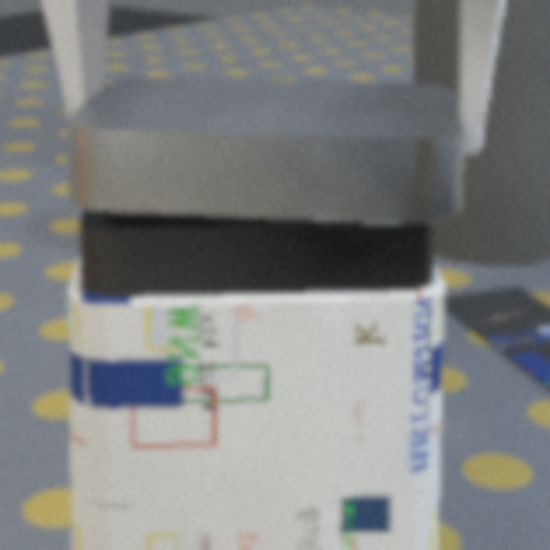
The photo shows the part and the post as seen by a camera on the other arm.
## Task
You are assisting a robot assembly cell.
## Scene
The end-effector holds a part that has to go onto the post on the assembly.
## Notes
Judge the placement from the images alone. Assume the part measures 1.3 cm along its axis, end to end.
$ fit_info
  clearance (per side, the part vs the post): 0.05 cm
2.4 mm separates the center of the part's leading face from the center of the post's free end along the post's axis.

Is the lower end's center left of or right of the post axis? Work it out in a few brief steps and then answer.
Lower end at (272, 180), post at (255, 194)
Gap along the axis ≈ 2.4 mm
Pushed straight on, it lands at (272, 194)
Its miss has a component of 16.8 px right
Scale that way ≈ 6.15 px/mm
Offset = 16.8 / 6.15 = 2.7 mm
Answer: Right
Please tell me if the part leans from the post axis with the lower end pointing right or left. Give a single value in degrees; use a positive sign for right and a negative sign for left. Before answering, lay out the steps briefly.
Lower end at (272, 180)
10 mm back along its center line: (272, 119)
If it were straight, that would be at (272, 119)
The difference has a component of 0.0 px left
At about 6.19 px/mm, that's 0.0 / 6.19 = 0.0 mm
Its upper end leans asin(0.0 / 10) = 0° that way
Answer: 0
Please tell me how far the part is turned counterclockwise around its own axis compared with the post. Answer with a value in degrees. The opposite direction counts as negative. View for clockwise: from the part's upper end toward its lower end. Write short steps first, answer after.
Across its lower end, its midline runs from (90, 173) to (458, 186)
Matched to the post, that would run from (84, 182) to (454, 177)
So it's rolled about 10° clockwise
Answer: -10
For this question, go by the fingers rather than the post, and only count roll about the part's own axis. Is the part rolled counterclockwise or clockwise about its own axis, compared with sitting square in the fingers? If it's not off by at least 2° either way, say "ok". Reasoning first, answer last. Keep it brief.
Across its lower end, its midline runs from (90, 173) to (458, 186)
Square in the fingers, that would run from (97, 168) to (458, 192)
So it's rolled about 7° counterclockwise
Answer: Counterclockwise
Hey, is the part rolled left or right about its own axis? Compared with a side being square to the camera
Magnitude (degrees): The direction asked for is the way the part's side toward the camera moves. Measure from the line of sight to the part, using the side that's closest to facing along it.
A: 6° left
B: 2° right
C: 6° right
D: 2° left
A
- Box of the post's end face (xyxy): [75, 164, 441, 231]
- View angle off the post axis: 74°
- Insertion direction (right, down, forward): [-0.01, 0.99, 0.12]
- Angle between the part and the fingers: 3°
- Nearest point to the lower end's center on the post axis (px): (255, 180)
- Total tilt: 0°
